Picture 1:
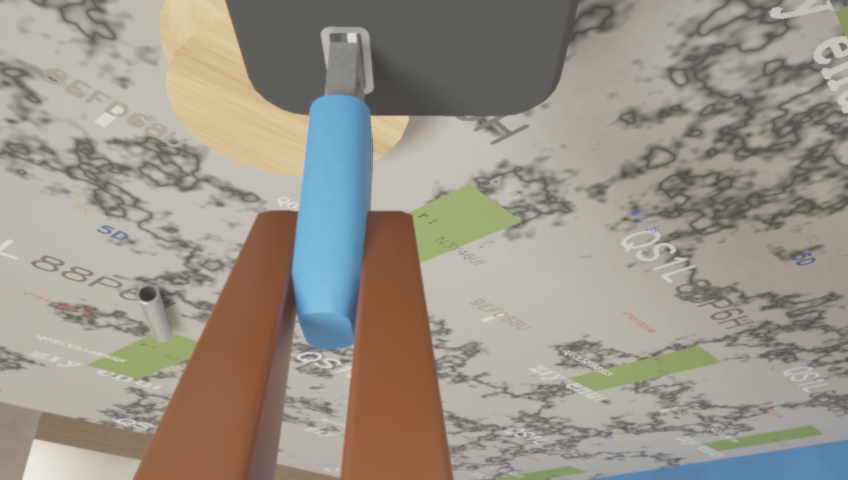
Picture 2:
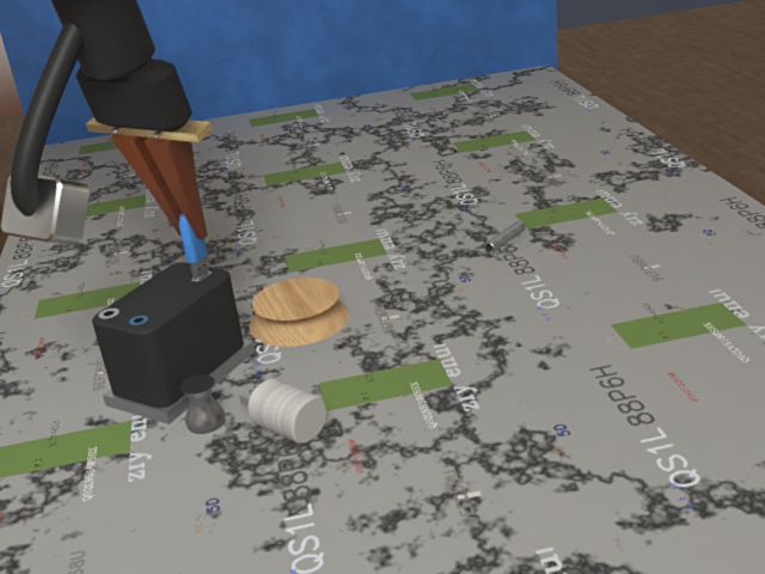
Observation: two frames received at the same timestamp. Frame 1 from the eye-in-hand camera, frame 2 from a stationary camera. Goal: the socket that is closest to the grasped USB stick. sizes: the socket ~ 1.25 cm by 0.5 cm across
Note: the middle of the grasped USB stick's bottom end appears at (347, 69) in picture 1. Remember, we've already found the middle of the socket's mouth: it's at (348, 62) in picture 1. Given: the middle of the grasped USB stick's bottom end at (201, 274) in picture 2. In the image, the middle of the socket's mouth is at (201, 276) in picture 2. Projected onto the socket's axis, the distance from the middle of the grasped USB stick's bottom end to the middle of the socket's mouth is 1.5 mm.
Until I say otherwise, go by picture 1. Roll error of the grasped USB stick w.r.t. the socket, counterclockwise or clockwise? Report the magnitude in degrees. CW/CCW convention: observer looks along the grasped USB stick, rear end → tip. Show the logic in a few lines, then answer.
Across its tip, its midline runs from (333, 69) to (362, 69)
Matched to the socket, that would run from (333, 69) to (362, 69)
So it's rolled about 0°
=> 0°
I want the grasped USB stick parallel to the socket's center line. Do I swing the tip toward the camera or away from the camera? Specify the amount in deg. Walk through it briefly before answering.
Tip at (347, 69)
30 mm back along its center line: (335, 230)
If it were straight, that would be at (335, 230)
The difference has a component of 0.3 px away from the camera
At about 3.7 px/mm, that's 0.3 / 3.7 = 0.1 mm
Its rear end leans asin(0.1 / 30) = 0° that way
=> 0°
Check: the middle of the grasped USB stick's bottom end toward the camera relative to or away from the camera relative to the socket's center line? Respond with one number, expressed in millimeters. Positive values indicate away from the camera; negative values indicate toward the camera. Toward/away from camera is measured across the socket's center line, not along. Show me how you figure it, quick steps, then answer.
Picture 1: tip at (347, 69), socket at (348, 62)
Picture 2: tip at (201, 274), socket at (201, 276)
Let g be the gap along the axis, d the offset away from picture 1's camera, and s the offset to the right in picture 1
s ≈ 0.0 mm
In picture 1 it looks 1.1 mm out along the axis: 0.72 g + 0.69 d = 1.1
In picture 2 it looks 0.0 mm across the axis (right is positive): 0.8 d - 0.6 s = 0.0
Solving: g = 1.5 mm, d = 0.0 mm
=> 0.0
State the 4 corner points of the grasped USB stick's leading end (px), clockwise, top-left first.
(329, 41), (359, 41), (364, 94), (337, 94)
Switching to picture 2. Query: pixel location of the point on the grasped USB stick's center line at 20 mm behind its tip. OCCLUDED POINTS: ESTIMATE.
(195, 247)
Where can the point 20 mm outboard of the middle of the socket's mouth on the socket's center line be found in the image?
(195, 249)
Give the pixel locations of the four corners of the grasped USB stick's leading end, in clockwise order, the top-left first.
(192, 277), (204, 269), (209, 270), (198, 278)
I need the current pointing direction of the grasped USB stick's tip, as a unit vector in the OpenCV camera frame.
[0.10, 0.88, 0.46]
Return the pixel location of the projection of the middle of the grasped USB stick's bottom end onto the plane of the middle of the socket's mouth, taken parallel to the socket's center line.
(201, 276)
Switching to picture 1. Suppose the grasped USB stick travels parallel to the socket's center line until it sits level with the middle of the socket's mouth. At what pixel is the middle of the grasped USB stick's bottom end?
(348, 62)
